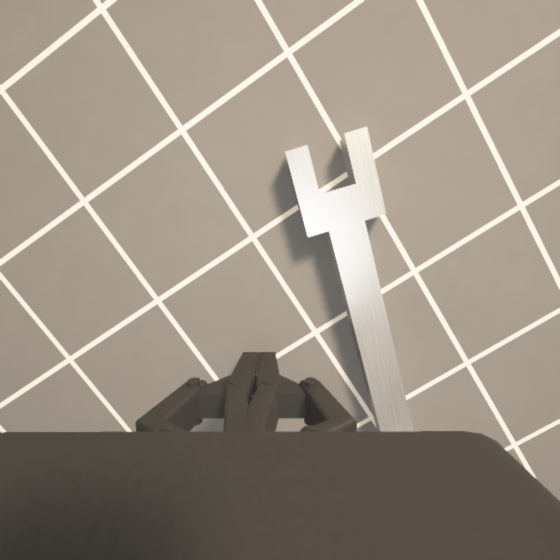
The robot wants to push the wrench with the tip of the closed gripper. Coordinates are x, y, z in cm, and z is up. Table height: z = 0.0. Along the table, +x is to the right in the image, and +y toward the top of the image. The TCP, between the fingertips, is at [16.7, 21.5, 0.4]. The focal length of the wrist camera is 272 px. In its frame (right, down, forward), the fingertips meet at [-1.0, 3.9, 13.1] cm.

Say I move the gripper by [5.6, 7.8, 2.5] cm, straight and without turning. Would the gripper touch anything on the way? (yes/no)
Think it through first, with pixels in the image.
Path of the gripper's tip: [259, 361] to [413, 182]
Height above the table: 0.4 cm to 3.0 cm
Nothing is in the way.
Answer: no
